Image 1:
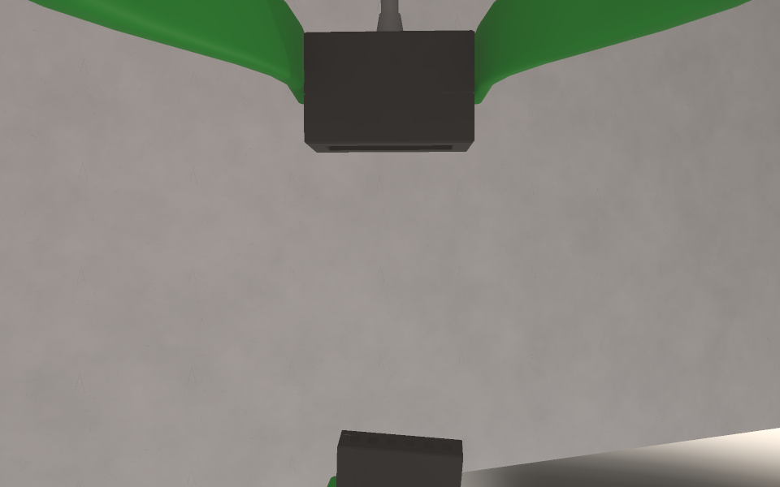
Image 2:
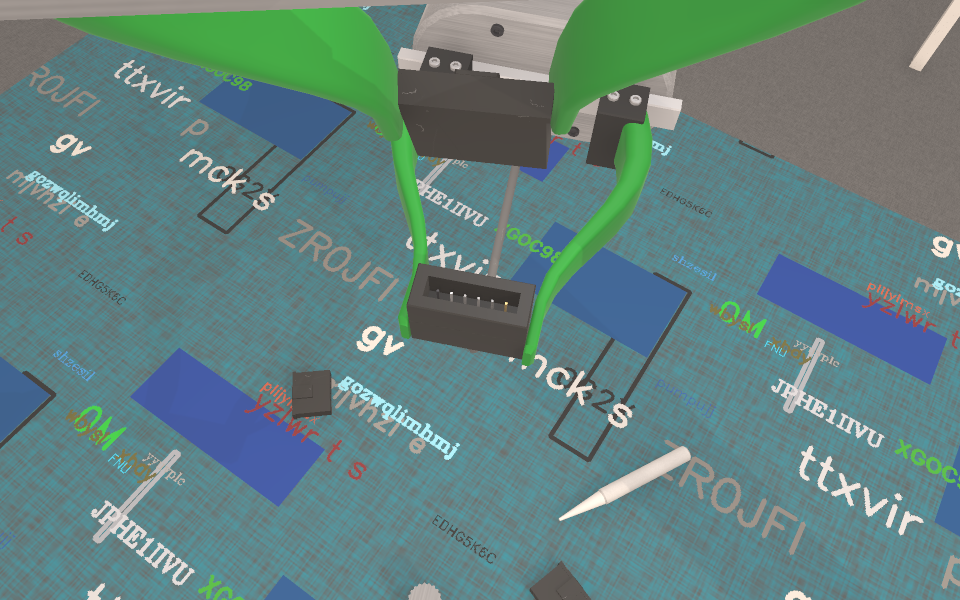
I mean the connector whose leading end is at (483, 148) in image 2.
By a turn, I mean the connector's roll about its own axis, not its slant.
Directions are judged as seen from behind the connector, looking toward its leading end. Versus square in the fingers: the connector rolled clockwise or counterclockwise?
clockwise
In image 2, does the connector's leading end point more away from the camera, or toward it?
away
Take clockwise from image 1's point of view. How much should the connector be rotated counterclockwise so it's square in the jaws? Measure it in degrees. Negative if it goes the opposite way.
-11
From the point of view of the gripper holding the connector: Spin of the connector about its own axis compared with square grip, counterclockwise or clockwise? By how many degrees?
clockwise, 11 deg
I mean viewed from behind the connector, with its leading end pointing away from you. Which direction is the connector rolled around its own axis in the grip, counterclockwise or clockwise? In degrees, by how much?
clockwise, 11 deg
